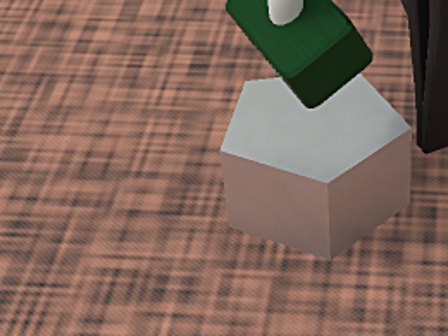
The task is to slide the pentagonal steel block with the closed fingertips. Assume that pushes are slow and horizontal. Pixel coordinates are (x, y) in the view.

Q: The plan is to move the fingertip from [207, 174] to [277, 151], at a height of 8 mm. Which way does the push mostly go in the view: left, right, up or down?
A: right

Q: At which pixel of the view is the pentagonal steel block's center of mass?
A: [314, 159]

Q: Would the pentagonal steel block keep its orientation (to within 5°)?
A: No
